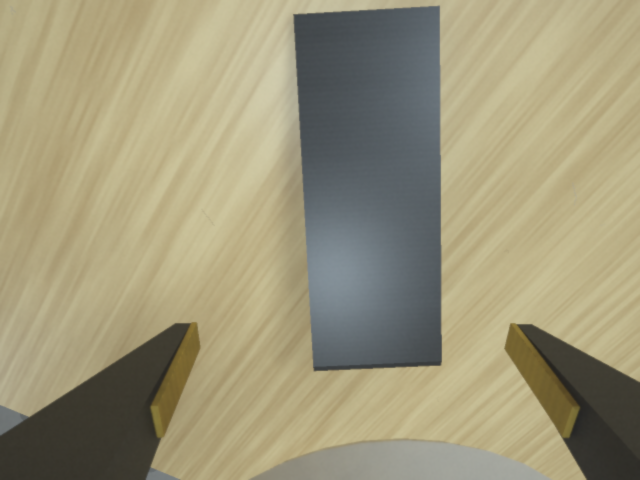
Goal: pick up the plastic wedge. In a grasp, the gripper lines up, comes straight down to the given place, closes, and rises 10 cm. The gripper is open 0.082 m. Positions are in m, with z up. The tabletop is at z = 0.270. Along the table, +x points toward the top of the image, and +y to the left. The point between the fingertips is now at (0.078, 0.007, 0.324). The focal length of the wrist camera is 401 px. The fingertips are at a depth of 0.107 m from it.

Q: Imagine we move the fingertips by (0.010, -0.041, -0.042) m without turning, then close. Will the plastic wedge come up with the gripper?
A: No

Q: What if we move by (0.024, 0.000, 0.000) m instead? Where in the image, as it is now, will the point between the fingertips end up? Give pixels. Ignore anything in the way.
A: (356, 252)

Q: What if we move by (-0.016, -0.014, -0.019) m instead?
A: (389, 339)

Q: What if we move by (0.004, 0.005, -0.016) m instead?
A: (331, 290)

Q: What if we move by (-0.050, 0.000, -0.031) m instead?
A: (342, 391)
